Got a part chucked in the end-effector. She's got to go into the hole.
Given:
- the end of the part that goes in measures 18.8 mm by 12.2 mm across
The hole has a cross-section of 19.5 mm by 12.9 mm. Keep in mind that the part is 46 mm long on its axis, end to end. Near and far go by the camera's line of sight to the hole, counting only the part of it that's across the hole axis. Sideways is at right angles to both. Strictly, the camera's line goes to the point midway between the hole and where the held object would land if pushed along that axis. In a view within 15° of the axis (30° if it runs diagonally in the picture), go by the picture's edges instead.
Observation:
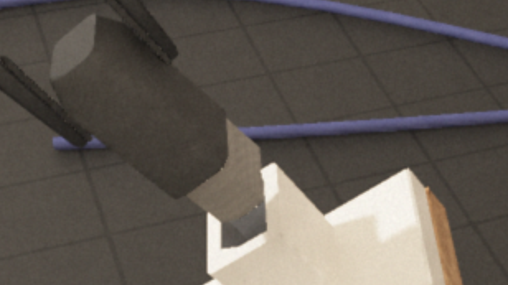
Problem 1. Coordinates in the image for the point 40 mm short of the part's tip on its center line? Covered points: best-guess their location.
(95, 67)
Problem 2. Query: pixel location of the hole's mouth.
(242, 217)
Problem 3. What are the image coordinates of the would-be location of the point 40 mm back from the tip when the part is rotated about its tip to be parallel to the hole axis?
(109, 55)
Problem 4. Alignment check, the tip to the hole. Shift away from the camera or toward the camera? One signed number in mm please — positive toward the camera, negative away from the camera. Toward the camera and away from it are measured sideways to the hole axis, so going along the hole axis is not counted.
-7.6
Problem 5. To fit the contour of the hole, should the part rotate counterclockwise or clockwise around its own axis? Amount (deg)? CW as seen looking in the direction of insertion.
0°
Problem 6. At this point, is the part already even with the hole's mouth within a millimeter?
no
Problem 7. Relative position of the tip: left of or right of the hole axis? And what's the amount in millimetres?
right, 4.2 mm
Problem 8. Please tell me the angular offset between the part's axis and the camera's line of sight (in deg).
62°
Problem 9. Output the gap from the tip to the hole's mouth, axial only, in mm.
9.5 mm
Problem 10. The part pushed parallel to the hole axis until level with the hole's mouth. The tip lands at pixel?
(268, 216)
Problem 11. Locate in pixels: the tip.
(241, 189)
